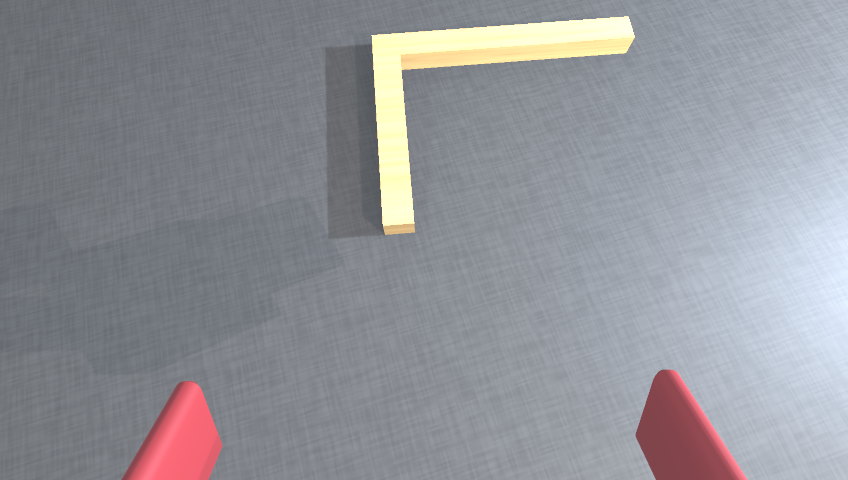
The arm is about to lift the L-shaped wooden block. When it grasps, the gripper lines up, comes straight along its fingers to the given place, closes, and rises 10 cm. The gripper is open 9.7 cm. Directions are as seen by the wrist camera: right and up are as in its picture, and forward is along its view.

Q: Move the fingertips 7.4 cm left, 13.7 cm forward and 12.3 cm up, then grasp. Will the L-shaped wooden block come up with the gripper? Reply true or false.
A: false

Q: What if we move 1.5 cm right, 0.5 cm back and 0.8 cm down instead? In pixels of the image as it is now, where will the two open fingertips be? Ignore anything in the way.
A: [274, 460] and [722, 449]

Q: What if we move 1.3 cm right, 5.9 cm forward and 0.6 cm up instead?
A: [327, 333] and [600, 326]
